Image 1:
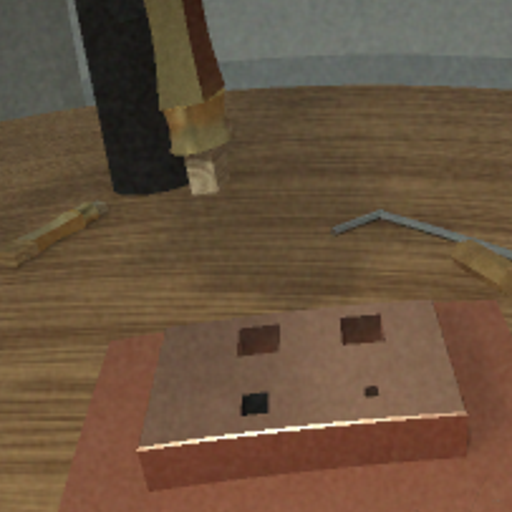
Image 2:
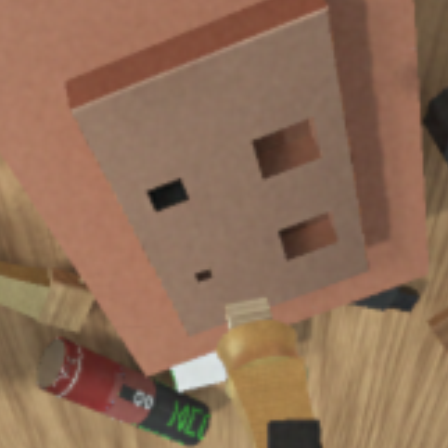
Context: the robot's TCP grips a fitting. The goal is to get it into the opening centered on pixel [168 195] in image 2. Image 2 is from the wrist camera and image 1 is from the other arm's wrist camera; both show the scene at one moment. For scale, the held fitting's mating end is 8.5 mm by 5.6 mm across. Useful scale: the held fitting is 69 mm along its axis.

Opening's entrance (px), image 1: (255, 403)
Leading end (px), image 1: (211, 187)
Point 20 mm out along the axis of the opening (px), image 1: (242, 327)
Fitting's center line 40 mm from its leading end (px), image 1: (175, 6)
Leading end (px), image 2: (246, 311)
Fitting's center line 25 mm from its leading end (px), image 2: (272, 399)
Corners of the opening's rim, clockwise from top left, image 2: (145, 191), (180, 177), (189, 199), (155, 212)
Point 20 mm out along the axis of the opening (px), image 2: (181, 248)
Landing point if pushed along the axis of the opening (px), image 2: (203, 168)
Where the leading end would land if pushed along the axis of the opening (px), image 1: (242, 382)

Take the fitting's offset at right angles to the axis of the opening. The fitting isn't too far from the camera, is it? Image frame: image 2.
No, it isn't.

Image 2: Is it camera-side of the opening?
Yes.

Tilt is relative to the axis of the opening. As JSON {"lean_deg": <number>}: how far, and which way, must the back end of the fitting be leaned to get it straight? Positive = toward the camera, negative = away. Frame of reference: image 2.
{"lean_deg": -3}

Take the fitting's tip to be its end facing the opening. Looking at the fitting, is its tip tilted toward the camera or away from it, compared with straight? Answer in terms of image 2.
away

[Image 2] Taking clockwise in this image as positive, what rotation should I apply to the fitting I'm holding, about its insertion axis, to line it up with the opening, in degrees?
-12°

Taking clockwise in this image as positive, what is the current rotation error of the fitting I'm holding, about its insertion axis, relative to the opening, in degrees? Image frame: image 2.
+12°
